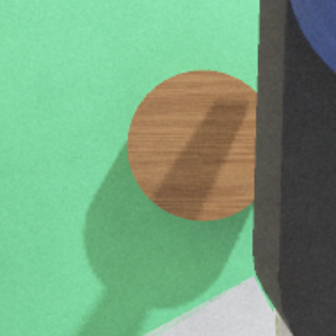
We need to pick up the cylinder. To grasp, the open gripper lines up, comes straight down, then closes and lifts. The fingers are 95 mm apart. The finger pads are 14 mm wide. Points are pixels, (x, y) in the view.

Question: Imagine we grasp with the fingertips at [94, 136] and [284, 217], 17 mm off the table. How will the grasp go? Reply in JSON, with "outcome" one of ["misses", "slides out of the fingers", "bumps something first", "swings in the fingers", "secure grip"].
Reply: {"outcome": "secure grip"}
